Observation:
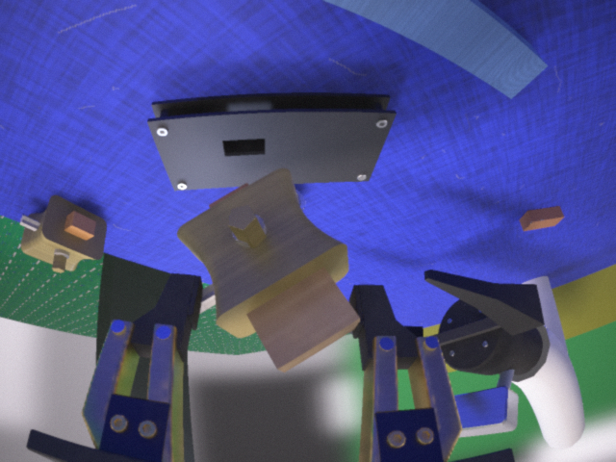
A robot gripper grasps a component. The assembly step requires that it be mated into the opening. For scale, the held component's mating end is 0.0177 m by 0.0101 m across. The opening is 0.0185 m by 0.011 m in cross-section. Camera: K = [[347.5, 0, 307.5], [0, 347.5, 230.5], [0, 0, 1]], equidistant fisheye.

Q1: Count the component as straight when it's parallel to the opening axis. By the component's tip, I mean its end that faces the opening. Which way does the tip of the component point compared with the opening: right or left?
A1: Left
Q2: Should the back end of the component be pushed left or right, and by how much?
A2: Left, 23°
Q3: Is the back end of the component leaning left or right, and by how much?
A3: Right, 23°
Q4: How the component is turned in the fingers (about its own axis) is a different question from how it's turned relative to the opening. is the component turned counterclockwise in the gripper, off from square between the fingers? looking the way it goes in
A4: yes
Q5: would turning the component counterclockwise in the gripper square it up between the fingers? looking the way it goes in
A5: no
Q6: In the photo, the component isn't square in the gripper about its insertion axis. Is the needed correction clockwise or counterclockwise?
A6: Clockwise
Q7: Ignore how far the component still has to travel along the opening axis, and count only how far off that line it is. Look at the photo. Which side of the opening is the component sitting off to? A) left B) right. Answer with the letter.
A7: A
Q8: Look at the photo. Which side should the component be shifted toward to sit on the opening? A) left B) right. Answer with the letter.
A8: B
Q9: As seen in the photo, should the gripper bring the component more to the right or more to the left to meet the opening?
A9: It should bring it more to the right.
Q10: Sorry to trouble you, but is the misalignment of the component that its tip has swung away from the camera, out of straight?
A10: Yes
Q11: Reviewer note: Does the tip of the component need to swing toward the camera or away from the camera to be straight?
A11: The tip needs to swing 11° toward the camera.
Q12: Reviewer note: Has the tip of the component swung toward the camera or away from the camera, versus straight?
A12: The tip has swung 11° away from the camera.
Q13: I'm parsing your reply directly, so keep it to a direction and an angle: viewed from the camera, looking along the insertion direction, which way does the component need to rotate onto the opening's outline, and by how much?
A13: clockwise 12°
